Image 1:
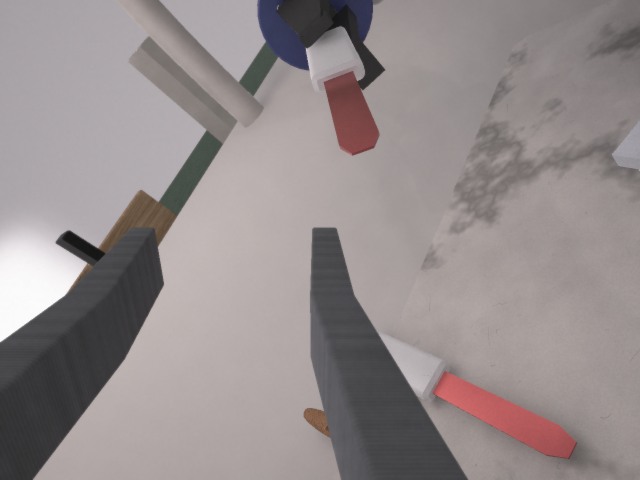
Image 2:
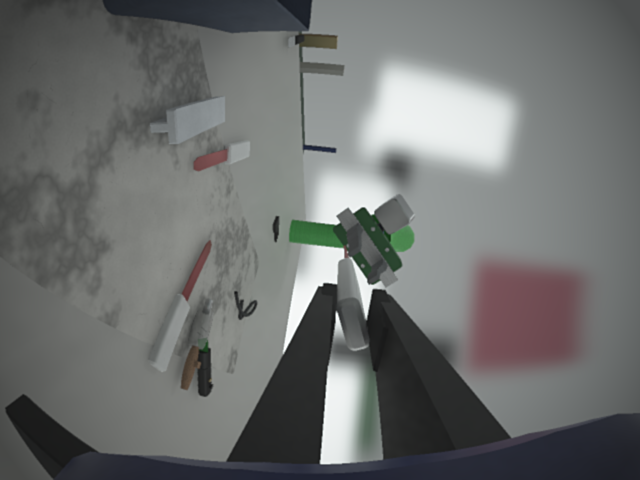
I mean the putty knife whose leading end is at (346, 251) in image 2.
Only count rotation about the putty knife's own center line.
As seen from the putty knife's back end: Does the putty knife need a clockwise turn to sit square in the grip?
Yes
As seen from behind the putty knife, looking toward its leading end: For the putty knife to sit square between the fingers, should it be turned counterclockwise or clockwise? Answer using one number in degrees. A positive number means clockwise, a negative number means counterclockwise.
23
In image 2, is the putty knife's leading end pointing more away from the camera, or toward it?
Away
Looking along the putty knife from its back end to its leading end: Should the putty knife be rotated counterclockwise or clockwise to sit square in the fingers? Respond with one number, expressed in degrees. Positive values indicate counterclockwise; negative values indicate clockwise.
-23
